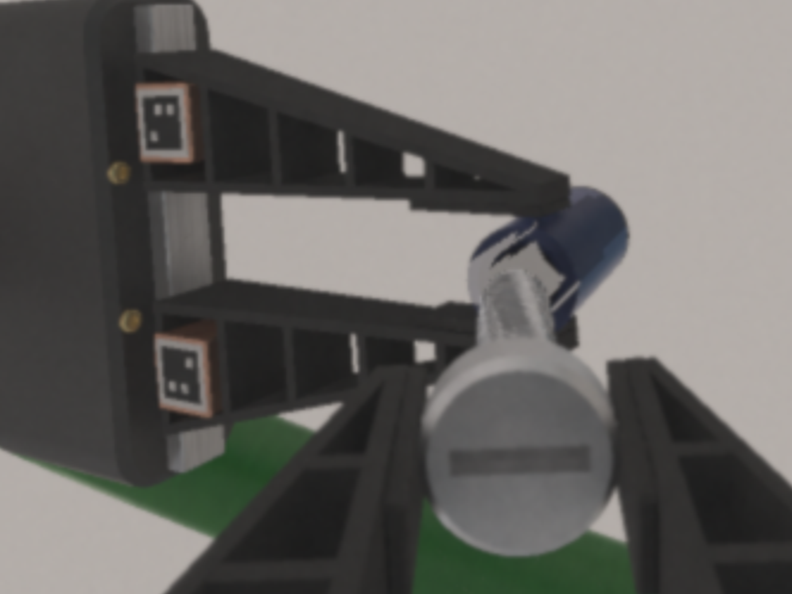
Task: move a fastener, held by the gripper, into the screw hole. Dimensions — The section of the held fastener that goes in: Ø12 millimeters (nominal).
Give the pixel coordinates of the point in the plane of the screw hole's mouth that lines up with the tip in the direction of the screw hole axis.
(521, 295)
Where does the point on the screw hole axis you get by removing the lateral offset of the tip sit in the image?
(514, 289)
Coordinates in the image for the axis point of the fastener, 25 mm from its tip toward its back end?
(516, 346)
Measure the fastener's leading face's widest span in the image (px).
67
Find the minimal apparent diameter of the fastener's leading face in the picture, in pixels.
65
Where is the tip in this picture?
(514, 301)
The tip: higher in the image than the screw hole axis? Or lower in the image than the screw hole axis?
Lower
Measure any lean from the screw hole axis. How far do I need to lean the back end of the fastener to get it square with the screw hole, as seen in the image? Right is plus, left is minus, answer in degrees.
-18°
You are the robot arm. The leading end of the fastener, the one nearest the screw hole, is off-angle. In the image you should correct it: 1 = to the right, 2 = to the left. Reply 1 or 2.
1
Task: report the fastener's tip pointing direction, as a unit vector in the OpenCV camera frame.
[-0.02, -0.06, 1.00]
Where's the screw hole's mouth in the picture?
(521, 283)
